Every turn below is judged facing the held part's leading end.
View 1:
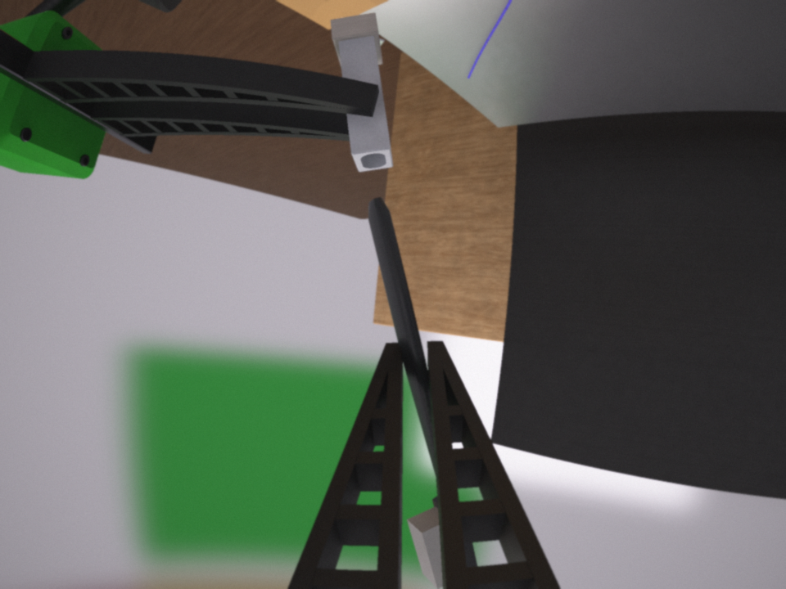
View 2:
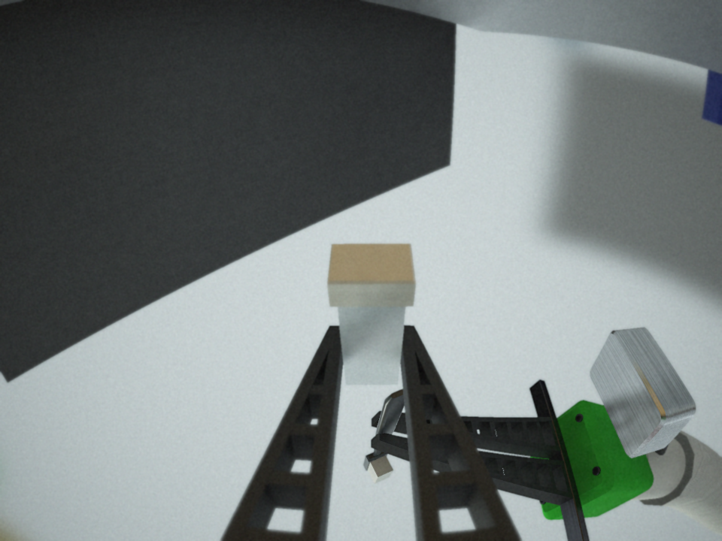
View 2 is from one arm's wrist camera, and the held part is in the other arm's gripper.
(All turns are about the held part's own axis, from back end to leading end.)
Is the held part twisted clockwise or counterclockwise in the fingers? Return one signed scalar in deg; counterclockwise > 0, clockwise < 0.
27
